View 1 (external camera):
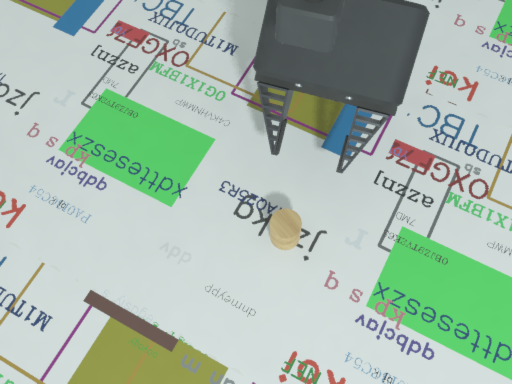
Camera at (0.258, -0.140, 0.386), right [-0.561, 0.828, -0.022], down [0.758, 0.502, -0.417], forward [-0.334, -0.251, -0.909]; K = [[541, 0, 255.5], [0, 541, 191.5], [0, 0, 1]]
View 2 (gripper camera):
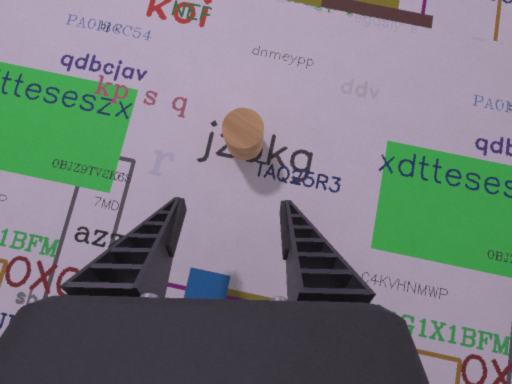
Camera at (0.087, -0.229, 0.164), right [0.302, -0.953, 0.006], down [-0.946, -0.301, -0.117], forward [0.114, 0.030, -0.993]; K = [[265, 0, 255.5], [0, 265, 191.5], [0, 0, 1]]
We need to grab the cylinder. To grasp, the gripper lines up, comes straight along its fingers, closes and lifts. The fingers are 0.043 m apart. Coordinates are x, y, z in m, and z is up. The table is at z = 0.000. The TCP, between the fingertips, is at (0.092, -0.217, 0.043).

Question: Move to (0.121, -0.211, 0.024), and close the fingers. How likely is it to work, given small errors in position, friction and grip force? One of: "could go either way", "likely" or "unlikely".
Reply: unlikely

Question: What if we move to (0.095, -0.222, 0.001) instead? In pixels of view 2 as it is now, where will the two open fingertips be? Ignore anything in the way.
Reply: (211, 206) and (282, 208)

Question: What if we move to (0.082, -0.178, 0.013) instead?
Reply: (128, 204) and (204, 206)

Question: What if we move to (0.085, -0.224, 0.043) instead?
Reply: (195, 222) and (290, 225)

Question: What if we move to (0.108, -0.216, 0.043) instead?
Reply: (193, 170) and (286, 173)

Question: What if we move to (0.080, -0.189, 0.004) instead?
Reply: (151, 213) and (223, 215)

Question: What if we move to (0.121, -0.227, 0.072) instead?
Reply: (218, 129) and (338, 132)

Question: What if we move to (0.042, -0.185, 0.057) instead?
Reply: (53, 299) and (165, 302)
